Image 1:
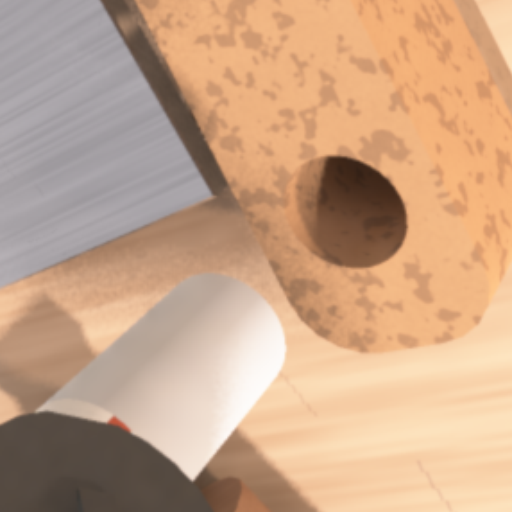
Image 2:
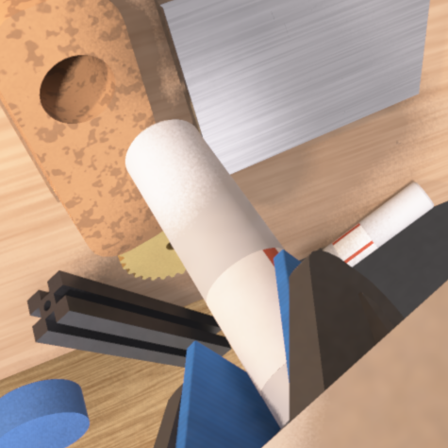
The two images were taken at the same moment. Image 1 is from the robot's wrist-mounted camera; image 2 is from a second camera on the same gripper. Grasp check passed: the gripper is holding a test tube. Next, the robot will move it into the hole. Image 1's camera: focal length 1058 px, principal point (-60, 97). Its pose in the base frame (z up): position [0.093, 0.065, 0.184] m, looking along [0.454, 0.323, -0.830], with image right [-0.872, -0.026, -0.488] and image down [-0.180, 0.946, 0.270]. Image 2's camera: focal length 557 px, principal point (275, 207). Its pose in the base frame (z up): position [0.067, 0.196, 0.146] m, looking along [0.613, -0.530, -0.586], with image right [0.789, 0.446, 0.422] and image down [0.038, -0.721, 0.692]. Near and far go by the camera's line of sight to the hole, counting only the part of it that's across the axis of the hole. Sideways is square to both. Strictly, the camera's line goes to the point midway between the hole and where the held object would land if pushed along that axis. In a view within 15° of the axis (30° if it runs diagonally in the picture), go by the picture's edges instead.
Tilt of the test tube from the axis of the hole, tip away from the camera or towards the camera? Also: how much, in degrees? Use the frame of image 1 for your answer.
away, 6°

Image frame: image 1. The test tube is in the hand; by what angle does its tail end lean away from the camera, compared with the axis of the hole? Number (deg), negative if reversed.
-6

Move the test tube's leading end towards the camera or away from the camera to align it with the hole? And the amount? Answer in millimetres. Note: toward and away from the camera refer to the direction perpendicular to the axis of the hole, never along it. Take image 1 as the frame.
towards, 5.5 mm

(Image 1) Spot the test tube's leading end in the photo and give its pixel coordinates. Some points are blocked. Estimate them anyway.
(225, 329)

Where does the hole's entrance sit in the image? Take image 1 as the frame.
(343, 212)

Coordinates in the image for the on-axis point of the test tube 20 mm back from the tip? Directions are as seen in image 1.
(155, 403)

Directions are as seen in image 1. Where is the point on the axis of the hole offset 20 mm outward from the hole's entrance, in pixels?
(289, 276)

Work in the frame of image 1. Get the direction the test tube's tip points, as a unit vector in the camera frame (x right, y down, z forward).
[0.60, -0.25, 0.76]

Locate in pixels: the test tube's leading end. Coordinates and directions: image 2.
(161, 148)

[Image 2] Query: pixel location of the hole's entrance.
(78, 90)

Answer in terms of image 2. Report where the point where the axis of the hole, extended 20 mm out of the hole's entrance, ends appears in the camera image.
(116, 138)

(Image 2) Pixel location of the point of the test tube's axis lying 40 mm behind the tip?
(264, 304)

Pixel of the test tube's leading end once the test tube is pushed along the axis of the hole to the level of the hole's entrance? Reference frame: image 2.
(99, 75)

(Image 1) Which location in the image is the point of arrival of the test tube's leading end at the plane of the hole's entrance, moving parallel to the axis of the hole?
(312, 229)
